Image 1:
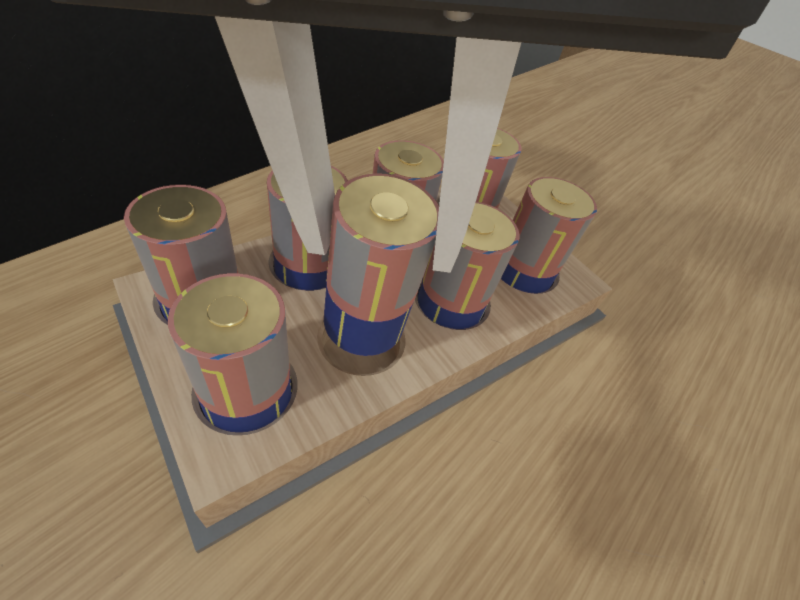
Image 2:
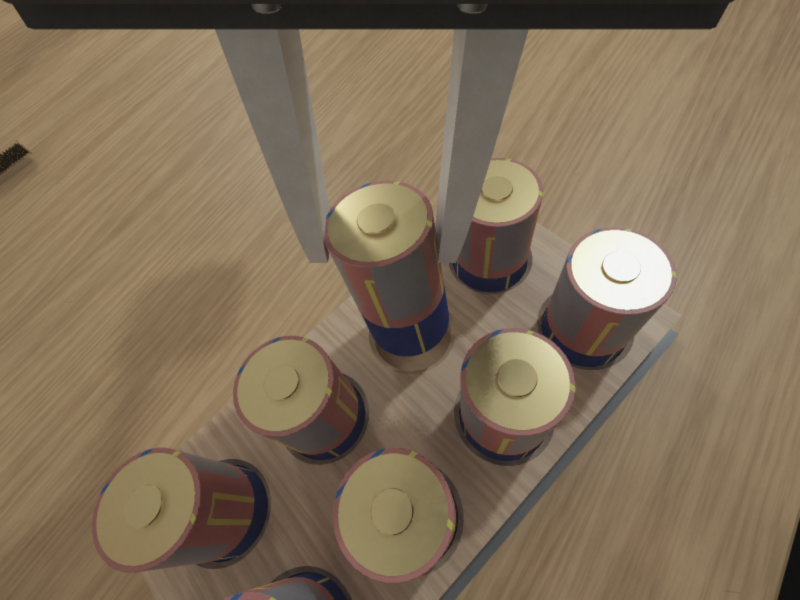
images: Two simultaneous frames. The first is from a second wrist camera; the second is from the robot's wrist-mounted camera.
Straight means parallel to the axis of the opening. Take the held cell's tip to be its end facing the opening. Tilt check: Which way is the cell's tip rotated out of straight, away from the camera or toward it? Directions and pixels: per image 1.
The tip is rotated 4° away from the camera.

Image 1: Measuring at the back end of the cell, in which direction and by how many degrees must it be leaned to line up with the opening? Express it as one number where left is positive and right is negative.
+2°

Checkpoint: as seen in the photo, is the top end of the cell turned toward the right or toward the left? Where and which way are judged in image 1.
right

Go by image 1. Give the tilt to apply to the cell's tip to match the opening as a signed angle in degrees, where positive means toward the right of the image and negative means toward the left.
+2°
